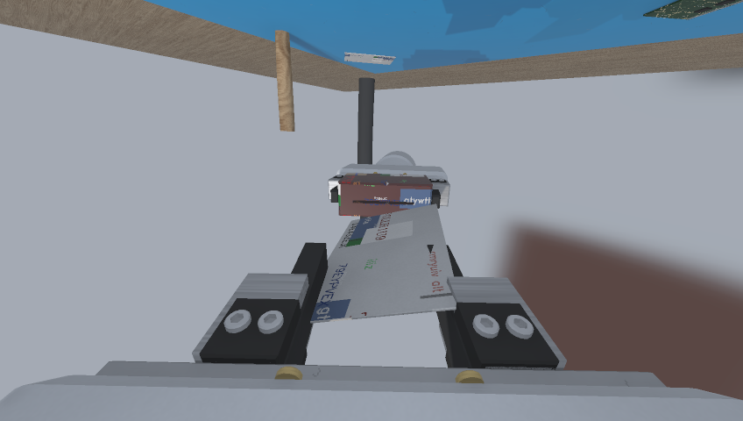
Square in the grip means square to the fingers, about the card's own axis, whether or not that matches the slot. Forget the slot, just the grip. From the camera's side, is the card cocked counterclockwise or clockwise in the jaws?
counterclockwise
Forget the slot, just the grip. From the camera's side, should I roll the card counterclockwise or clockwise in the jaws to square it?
clockwise
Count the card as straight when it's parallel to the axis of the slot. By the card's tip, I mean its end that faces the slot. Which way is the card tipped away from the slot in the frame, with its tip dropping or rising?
rising
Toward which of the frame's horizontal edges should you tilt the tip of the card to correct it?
Toward the bottom edge
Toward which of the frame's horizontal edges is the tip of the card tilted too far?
Toward the top edge
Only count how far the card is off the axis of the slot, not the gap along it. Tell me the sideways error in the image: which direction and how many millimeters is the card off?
Right, 8 mm
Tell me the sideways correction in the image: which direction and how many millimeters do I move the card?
Left, 8 mm
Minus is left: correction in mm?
-8 mm
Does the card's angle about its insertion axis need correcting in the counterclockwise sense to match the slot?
No.
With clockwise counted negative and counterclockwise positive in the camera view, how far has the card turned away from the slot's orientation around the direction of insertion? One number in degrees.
+16°
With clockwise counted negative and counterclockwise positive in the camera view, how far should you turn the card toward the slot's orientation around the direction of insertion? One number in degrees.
-16°
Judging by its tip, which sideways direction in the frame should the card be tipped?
Left
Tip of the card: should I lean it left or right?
Left.
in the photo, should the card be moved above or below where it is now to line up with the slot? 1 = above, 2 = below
2
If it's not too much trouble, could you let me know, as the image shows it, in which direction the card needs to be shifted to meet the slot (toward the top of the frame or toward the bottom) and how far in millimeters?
Toward the bottom of the frame, 13 mm
